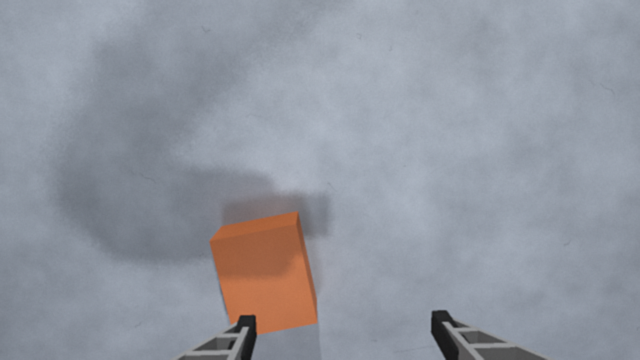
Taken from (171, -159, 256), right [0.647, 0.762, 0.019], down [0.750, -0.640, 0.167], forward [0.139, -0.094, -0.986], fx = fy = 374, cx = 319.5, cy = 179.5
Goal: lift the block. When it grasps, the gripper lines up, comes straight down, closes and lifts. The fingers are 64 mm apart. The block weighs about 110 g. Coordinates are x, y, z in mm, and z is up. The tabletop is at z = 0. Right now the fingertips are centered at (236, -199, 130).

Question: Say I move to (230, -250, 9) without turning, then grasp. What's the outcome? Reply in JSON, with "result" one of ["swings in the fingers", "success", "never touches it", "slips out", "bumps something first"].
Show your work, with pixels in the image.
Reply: Open fingertips: (220, 269) and (312, 266)
Their height above the table: 9 mm
Way in: clear.
The fingers overlap it by 23 mm from their tips.
Width at the pads: 56 mm
Once gripped, the pads press on it about 10° from head-on.
Weight: about 110 g
Center of mass: (267, 272), 1 mm horizontally from the middle of where it's gripped
The pads can hold that.
Answer: {"result": "success"}

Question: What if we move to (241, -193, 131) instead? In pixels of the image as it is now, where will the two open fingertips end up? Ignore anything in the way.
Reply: (278, 328) and (452, 323)
